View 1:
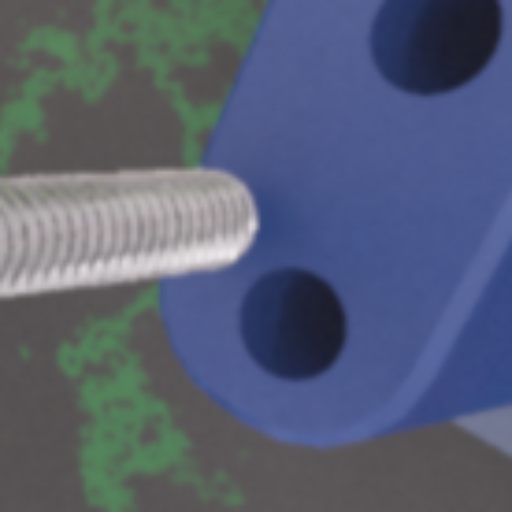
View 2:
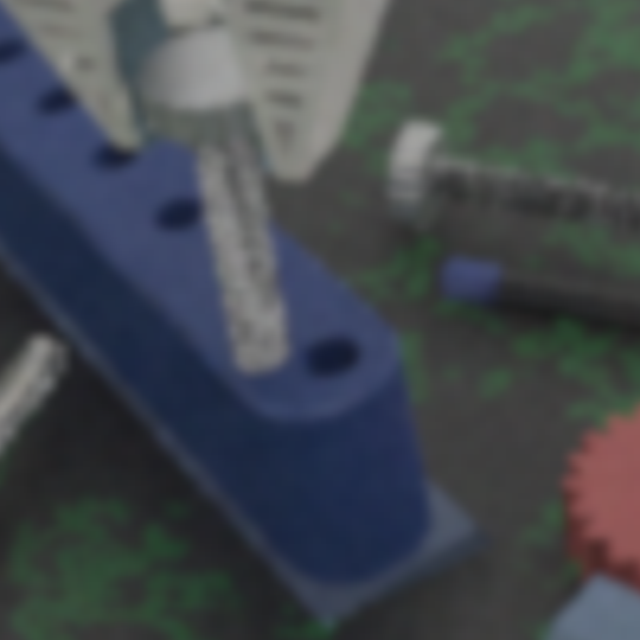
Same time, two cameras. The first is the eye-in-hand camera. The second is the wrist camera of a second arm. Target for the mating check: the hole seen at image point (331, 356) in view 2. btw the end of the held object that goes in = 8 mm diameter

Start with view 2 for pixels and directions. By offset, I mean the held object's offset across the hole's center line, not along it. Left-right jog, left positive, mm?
-10 mm
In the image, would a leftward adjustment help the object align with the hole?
No
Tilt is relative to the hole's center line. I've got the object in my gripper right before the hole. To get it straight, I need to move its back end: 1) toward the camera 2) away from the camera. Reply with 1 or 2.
2
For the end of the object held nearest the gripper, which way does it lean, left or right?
right
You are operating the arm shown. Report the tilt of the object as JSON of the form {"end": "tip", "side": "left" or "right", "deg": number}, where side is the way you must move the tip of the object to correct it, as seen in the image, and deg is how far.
{"end": "tip", "side": "right", "deg": 3}
